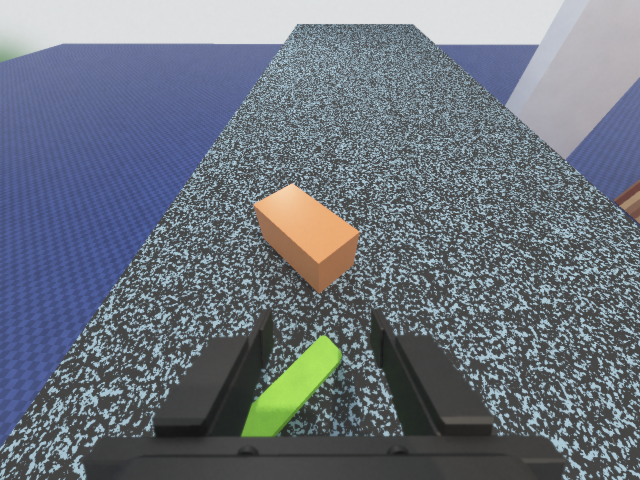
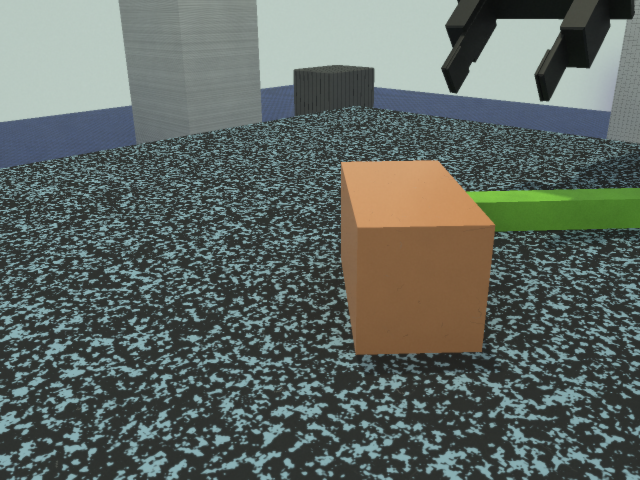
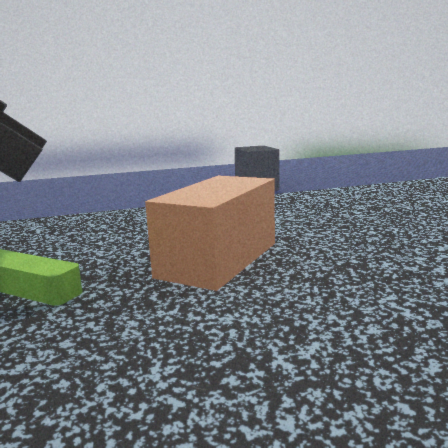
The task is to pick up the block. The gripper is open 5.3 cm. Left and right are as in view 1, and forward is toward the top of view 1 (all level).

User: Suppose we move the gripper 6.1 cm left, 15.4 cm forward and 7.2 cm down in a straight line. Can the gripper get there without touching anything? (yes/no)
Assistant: no
